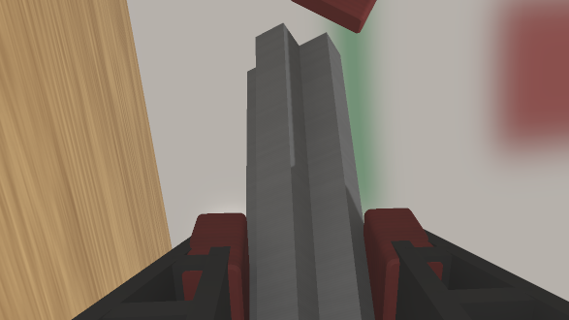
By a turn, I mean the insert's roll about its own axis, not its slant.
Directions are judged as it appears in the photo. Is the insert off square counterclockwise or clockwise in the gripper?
counterclockwise
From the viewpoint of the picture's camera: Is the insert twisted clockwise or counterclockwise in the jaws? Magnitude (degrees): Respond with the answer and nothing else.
30.5° counterclockwise
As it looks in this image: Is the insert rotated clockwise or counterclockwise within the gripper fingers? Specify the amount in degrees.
30.5° counterclockwise
